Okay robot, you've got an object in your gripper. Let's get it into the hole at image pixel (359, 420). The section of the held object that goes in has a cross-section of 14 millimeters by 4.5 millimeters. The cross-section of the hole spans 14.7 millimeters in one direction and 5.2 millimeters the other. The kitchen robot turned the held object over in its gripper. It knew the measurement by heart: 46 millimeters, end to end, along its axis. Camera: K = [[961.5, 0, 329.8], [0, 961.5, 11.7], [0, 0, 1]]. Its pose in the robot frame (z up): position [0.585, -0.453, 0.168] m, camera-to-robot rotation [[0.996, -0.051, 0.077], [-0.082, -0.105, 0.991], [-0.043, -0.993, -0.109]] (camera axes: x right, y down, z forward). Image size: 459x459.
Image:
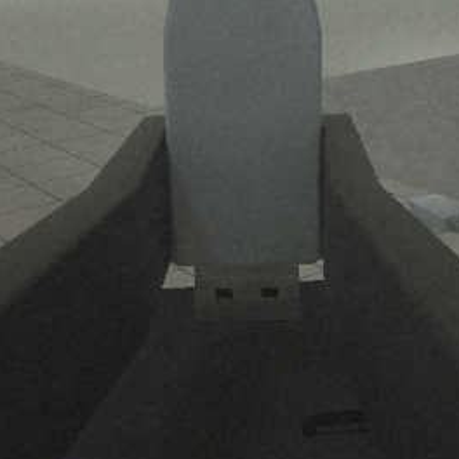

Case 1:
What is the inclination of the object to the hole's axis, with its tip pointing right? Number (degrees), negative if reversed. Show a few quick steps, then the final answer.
Tip at [248, 314]
30 mm back along its center line: [244, 103]
If it were straight, that would be at [236, 99]
The difference has a component of 8.8 px right
At about 7.54 px/mm, that's 8.8 / 7.54 = 1.2 mm
Its top leans asin(1.2 / 30) = 2° that way, so its tip points left
=> -2

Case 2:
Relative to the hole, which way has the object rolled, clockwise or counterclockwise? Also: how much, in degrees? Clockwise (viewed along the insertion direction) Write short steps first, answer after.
Across its tip, its midline runs from [197, 315] to [299, 313]
Matched to the hole, that would run from [197, 315] to [299, 313]
So it's rolled about 0°
=> 0°

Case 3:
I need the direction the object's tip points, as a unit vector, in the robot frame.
[-0.04, 0.07, -1.00]

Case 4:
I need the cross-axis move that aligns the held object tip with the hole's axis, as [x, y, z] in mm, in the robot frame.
[13.5, -13.6, 0.0]

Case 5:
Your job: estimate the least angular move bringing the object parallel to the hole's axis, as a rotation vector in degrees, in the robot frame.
[-4, -2, 0]

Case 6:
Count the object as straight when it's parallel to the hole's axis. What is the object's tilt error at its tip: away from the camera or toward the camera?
The tip is off by 4° away from the camera.

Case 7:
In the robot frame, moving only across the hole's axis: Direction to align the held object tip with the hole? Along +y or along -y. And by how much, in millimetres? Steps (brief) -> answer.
Move right ≈ 13.9 mm, along [1.00, -0.03, 0.00]
Move to the far side ≈ -13.2 mm, along [0.03, 1.00, 0.00]
y: 13.9 × -0.03 + -13.2 × 1.0 = -13.6 mm
=> -y, 13.6 mm

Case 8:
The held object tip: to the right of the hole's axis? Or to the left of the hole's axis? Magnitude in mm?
Left, 13.9 mm

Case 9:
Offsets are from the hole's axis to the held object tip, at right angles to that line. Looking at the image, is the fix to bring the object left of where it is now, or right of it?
The fix is to bring it right.

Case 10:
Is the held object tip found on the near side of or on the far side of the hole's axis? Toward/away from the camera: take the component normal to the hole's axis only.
Far side

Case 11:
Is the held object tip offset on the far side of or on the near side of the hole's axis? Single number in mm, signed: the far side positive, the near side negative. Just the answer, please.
13.2
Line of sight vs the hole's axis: 61°
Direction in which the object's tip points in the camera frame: [0.00, 0.98, 0.18]
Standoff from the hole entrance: 9.1 mm
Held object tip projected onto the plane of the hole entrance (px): [251, 377]
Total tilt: 5°
